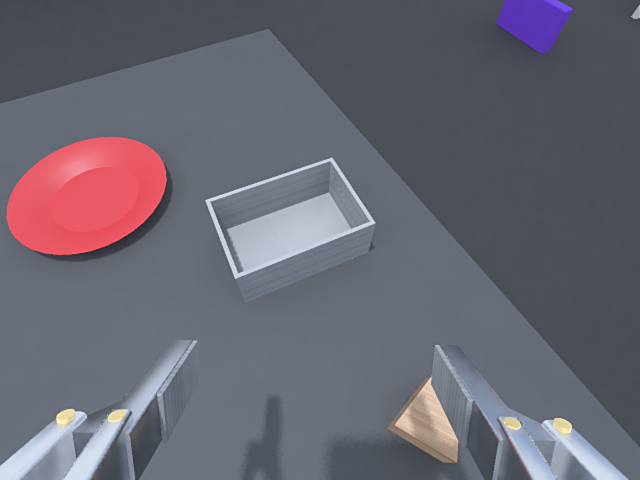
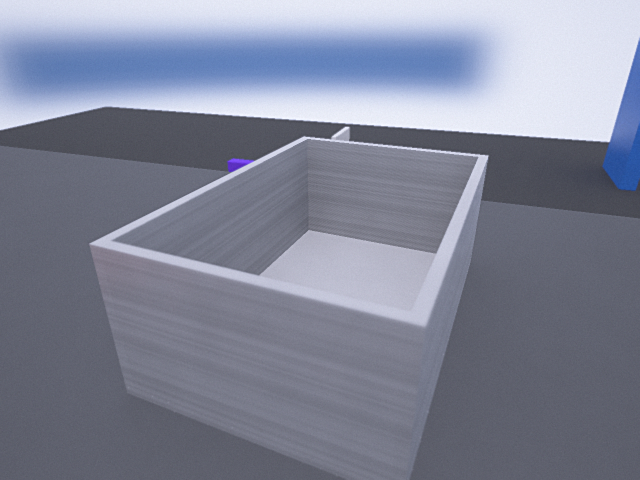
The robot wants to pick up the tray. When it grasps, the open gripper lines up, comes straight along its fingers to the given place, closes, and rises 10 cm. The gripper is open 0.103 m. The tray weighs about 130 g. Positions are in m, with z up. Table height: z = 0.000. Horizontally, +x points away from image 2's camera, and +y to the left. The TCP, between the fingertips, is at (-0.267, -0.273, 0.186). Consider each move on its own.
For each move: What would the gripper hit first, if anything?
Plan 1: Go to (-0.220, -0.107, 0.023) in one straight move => The tray
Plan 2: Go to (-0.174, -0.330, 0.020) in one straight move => Nothing
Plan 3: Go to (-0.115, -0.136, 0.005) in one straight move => The tray
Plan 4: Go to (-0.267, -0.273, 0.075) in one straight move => Nothing
